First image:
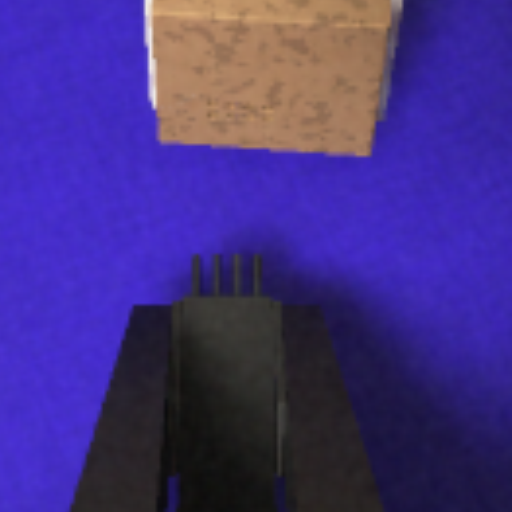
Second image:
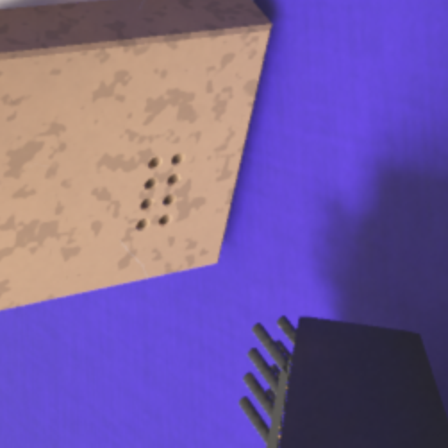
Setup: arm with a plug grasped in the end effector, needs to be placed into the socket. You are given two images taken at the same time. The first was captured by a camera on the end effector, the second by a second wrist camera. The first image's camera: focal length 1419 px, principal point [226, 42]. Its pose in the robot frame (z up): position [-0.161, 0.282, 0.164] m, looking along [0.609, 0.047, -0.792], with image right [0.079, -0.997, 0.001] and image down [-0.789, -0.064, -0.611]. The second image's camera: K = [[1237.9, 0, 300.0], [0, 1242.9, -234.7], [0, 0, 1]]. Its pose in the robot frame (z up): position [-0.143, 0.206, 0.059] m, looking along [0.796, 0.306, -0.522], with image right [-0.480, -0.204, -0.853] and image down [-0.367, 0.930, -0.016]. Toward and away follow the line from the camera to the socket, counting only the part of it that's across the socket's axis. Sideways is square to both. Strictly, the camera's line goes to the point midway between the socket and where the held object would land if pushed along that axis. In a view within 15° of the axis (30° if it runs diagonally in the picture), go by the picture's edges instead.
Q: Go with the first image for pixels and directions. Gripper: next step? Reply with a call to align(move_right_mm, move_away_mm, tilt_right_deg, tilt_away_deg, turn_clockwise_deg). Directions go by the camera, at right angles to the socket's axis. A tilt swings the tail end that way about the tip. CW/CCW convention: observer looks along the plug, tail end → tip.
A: align(0.0, 0.0, -5, -2, 0)
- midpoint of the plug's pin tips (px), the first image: [226, 260]
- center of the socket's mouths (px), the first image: [240, 111]
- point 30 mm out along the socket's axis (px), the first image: [222, 310]
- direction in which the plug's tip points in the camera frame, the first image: [0.00, -0.81, 0.58]
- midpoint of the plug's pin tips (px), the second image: [262, 360]
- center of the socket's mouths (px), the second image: [160, 192]
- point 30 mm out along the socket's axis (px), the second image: [300, 423]
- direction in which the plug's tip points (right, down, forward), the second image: [-0.53, -0.29, 0.80]
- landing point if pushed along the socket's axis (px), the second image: [160, 192]
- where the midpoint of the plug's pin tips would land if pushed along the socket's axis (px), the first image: [240, 111]
